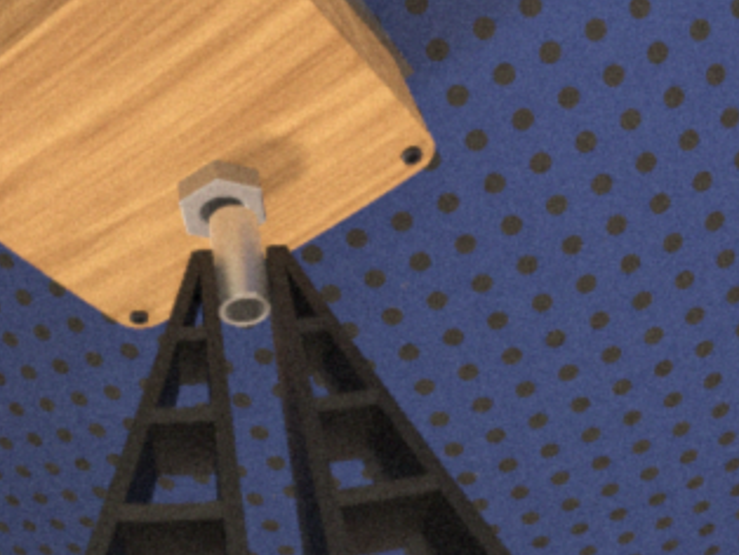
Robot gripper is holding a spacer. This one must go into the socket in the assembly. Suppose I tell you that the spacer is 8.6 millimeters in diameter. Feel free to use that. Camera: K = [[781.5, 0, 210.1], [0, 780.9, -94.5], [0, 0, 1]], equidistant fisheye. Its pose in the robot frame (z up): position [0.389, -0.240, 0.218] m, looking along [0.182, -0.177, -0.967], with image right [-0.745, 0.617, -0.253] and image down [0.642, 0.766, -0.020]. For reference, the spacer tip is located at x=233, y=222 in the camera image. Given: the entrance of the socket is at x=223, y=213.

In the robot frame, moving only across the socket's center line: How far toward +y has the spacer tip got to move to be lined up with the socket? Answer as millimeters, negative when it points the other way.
7.3
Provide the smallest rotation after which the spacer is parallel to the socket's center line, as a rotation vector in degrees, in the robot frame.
[0, 0, 0]
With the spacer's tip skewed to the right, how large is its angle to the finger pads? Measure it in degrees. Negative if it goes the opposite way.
0
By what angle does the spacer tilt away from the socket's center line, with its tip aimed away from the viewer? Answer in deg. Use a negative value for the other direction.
0
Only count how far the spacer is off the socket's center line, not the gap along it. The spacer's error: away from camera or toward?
Toward the camera.
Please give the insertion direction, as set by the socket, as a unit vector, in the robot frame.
[-0.02, -0.50, -0.87]
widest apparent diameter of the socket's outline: 45 px
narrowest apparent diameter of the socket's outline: 30 px
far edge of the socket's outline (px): x=225, y=228
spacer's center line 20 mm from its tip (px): x=244, y=309
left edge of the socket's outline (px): x=201, y=215
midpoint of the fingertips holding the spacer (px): x=238, y=262
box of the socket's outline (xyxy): [201, 197, 245, 228]
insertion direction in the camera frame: [-0.07, -0.38, 0.92]
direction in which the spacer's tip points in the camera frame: [-0.07, -0.38, 0.92]
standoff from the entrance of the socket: 14.1 mm
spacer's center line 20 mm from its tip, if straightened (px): x=244, y=309
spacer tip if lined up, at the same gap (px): x=229, y=265
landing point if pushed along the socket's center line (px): x=226, y=170
